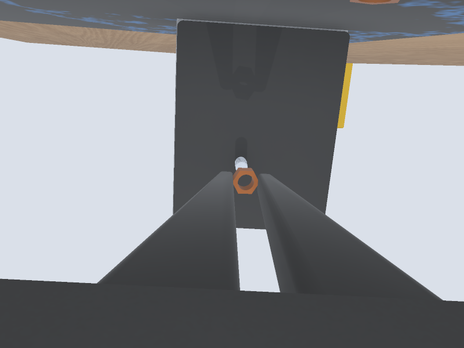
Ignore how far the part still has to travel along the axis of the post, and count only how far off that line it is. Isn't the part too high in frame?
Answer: Yes
